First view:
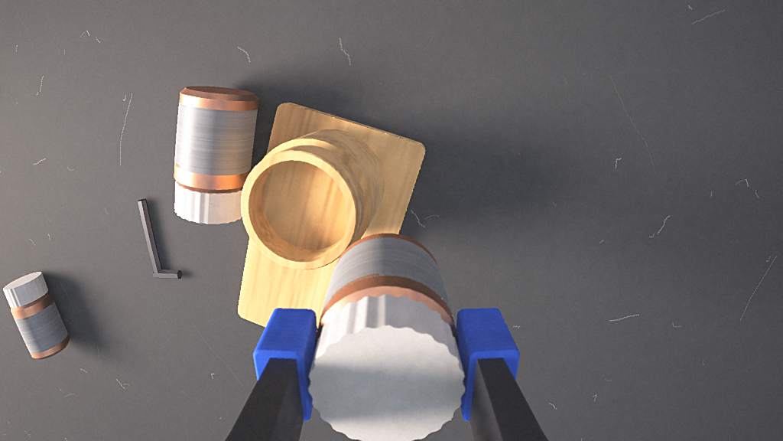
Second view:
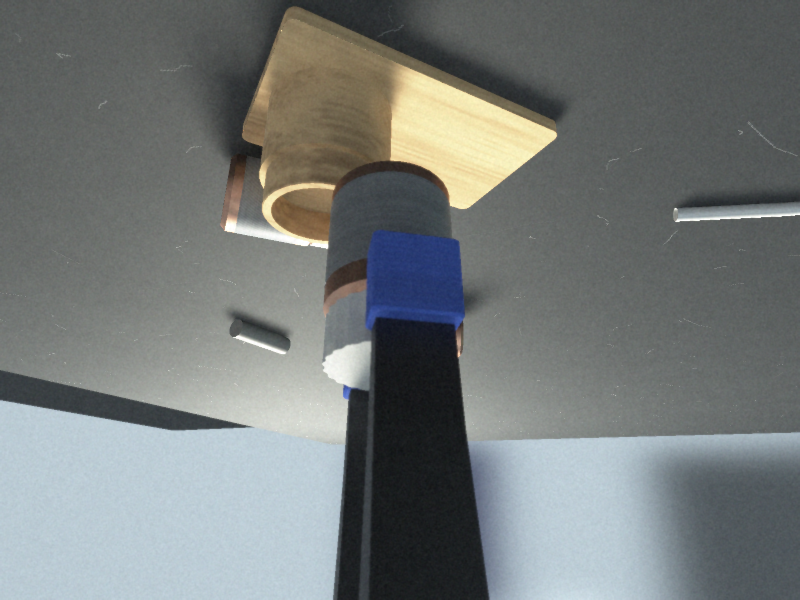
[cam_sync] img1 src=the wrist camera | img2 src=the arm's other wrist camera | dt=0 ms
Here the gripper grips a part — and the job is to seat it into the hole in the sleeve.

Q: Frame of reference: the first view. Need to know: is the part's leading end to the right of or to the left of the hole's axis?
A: right
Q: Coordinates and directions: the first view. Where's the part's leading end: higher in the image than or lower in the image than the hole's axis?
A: lower
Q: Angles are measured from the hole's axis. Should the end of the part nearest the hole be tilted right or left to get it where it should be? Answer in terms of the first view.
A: right
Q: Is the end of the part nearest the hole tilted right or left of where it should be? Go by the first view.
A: left
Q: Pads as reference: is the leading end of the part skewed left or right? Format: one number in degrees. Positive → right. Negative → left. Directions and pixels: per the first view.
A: 0
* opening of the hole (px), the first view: [296, 212]
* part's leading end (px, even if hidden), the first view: [386, 282]
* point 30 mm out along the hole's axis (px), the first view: [255, 248]
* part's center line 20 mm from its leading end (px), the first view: [386, 316]
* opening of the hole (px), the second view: [323, 216]
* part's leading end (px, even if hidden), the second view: [390, 197]
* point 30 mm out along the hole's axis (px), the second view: [315, 305]
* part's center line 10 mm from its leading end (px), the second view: [390, 227]
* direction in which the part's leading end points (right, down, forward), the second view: [0.00, -0.87, 0.50]
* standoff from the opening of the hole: 8.7 mm
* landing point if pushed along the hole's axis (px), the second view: [391, 170]
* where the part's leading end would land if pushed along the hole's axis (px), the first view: [390, 269]
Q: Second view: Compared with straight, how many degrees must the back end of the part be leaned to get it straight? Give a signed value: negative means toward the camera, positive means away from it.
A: +9°
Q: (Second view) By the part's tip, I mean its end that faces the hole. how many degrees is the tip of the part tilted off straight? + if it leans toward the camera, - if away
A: -9°
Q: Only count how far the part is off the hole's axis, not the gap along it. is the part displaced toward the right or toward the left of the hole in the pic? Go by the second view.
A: toward the right
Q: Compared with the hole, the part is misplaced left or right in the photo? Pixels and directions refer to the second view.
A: Right
